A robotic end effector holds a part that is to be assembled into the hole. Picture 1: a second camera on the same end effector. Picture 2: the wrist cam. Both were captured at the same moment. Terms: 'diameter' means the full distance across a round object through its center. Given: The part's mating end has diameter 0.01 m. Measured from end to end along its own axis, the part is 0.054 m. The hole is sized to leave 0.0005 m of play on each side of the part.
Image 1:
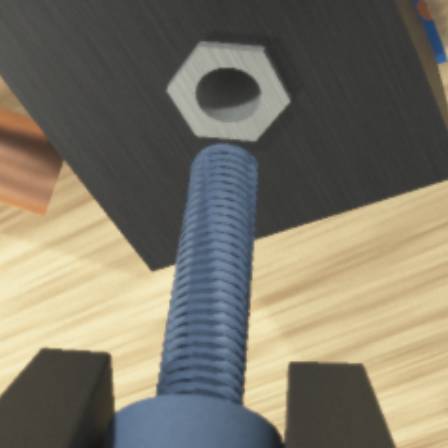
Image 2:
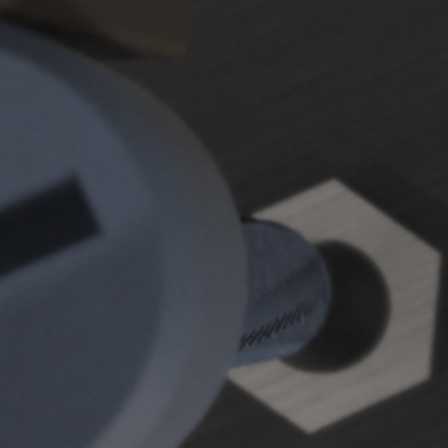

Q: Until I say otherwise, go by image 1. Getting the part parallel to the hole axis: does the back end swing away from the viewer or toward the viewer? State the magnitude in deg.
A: 0°
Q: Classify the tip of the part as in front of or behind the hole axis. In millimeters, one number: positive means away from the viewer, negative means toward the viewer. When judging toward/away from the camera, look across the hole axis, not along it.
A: -0.7
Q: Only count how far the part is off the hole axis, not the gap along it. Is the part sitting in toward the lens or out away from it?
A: in
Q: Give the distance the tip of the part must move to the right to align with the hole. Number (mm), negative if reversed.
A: -1.1
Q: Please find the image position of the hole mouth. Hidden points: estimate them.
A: (228, 95)
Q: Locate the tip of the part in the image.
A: (225, 168)
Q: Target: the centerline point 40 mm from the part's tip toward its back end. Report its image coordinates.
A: (199, 399)
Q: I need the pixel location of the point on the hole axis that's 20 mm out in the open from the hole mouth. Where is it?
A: (217, 171)
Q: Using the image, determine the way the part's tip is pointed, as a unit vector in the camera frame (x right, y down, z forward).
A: [0.05, -0.68, 0.73]
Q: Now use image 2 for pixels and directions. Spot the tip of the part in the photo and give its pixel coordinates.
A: (259, 291)
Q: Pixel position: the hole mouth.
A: (321, 306)
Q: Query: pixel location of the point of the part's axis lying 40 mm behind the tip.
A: (55, 283)
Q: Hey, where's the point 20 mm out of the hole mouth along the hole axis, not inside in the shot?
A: (266, 308)
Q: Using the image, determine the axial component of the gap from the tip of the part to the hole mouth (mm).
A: 20.0 mm
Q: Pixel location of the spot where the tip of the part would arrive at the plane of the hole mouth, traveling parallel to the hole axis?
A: (315, 291)
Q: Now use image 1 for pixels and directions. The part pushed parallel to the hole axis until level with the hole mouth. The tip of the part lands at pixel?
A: (235, 93)
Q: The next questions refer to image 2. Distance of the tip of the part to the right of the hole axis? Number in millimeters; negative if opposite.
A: -0.5
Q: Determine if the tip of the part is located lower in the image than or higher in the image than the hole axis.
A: higher
